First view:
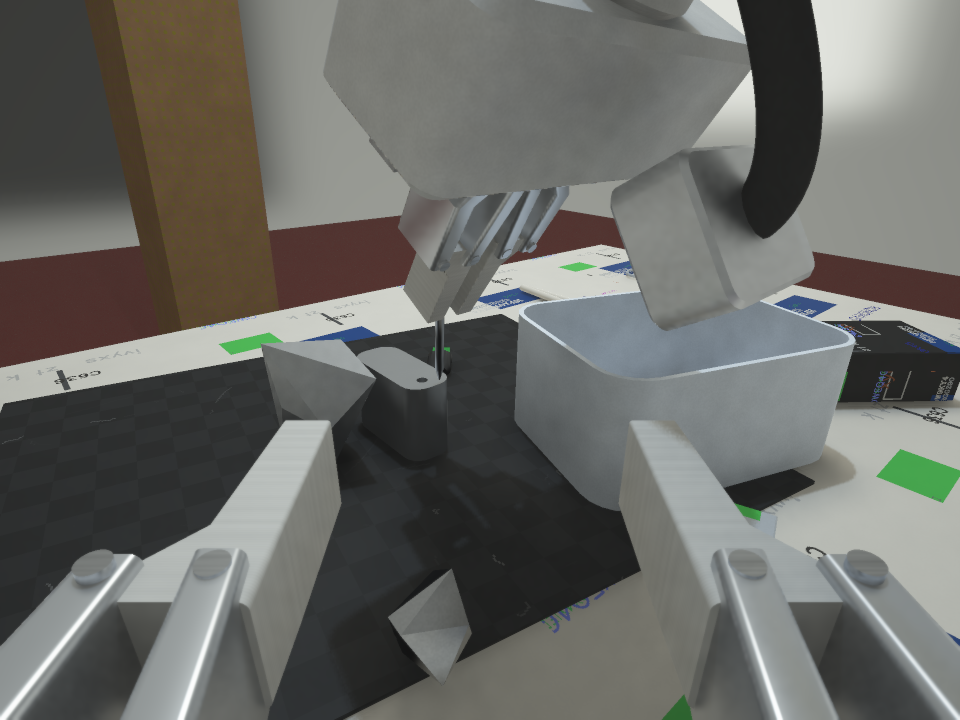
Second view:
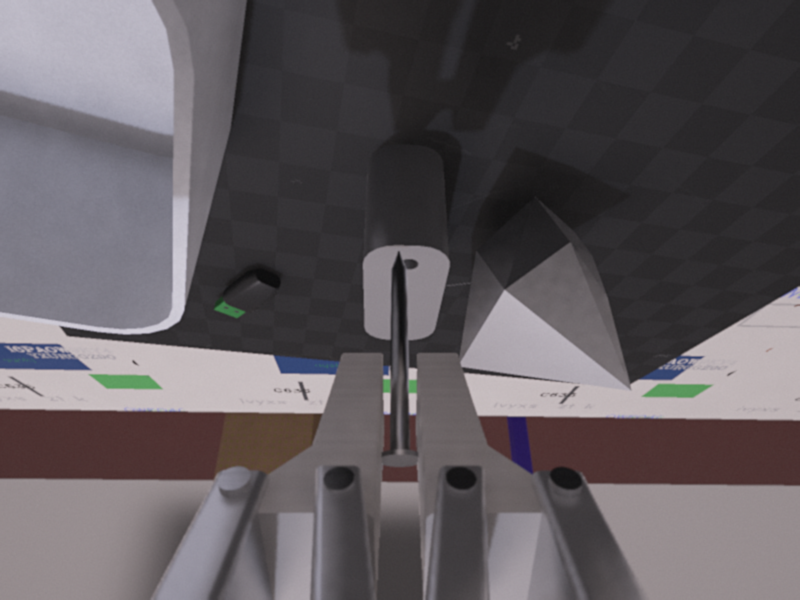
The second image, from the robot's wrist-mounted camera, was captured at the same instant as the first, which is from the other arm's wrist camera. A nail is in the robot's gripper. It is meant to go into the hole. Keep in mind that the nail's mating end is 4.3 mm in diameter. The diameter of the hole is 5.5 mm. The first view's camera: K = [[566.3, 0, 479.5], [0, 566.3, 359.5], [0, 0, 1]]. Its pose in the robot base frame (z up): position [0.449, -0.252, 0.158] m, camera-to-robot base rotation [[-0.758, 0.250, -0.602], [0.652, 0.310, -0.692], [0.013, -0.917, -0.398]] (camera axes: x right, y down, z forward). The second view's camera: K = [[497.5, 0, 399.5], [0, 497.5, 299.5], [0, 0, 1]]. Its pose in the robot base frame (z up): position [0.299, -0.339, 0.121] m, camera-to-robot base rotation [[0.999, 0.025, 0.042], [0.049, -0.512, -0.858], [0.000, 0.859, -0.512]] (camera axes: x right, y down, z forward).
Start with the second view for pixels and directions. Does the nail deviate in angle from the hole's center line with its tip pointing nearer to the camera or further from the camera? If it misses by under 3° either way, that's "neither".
neither
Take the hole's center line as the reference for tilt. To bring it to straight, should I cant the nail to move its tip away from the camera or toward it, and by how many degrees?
Tip toward the camera, 2°
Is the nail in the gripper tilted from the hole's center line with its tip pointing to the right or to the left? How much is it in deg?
0°
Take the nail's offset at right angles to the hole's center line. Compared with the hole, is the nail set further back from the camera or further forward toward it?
Further forward
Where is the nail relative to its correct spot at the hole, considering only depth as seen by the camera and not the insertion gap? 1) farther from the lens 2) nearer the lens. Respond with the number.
2
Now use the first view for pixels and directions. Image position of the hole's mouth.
(422,380)
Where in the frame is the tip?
(439,379)
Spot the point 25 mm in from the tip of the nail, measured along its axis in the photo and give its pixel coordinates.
(439,331)
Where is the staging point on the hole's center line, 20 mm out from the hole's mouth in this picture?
(420,341)
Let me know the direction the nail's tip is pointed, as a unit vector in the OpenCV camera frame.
[-0.04, 0.90, 0.43]
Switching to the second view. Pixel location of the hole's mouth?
(409,264)
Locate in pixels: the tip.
(398,251)
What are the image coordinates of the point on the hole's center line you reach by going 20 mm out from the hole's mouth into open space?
(409,326)
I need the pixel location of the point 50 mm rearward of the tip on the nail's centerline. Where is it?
(399,435)
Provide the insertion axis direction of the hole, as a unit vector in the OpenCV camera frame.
[0.00, -0.86, 0.51]
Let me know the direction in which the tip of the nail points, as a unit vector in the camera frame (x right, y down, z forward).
[-0.01, -0.84, 0.55]
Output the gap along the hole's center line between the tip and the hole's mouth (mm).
3 mm
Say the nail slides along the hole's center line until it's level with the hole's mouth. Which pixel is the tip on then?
(398,244)
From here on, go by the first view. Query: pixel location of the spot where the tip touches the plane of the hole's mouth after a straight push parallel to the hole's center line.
(439,384)
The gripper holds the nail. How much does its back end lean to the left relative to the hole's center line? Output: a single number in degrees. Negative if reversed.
-1
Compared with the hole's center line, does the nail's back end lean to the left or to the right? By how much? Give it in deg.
right, 1°
